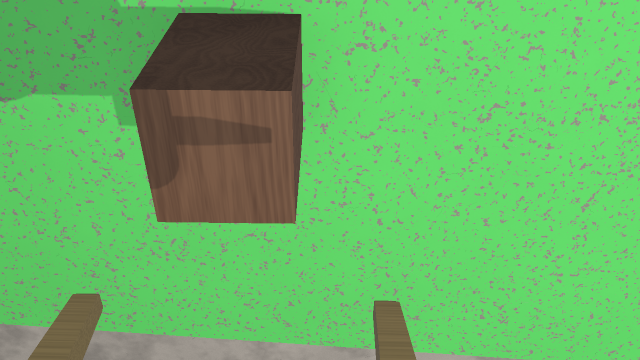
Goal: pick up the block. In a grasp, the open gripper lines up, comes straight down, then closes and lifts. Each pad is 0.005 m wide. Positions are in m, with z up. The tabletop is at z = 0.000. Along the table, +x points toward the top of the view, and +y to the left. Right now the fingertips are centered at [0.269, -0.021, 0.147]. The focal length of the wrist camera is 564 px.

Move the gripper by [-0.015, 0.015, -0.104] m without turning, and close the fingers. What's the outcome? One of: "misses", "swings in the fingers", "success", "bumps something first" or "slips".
success

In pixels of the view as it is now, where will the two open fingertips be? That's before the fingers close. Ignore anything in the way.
[157, 130] and [317, 134]
